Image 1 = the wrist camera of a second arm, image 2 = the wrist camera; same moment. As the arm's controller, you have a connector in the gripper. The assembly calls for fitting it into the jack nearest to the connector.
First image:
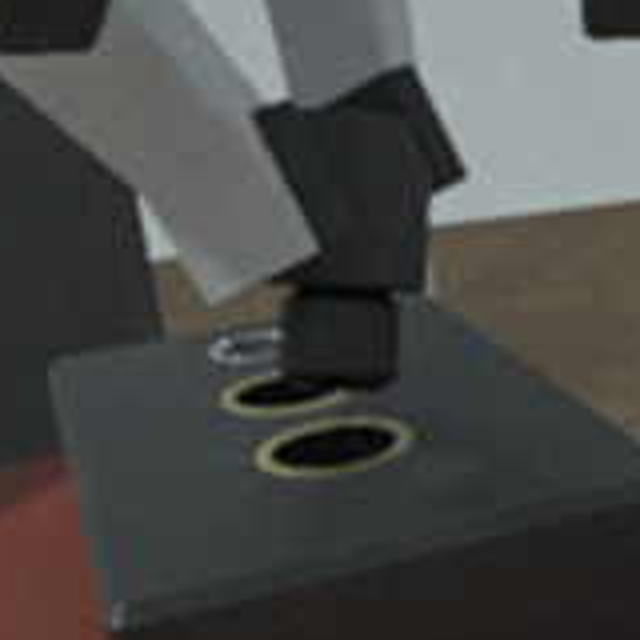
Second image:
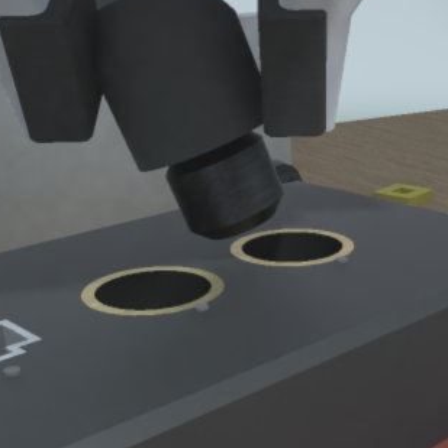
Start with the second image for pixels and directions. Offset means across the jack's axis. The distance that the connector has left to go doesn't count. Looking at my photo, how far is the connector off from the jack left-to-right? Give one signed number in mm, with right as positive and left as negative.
-7.9 mm
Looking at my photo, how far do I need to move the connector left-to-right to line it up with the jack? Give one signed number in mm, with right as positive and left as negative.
+7.9 mm
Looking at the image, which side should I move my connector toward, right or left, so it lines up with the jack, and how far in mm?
Right, 7.9 mm
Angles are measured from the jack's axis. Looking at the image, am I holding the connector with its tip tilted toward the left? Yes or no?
No
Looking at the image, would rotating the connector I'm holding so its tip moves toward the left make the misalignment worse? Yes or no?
No
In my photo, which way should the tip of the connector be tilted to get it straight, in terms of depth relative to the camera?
Away from the camera
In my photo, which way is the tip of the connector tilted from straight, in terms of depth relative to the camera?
Toward the camera
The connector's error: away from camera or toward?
Toward the camera.
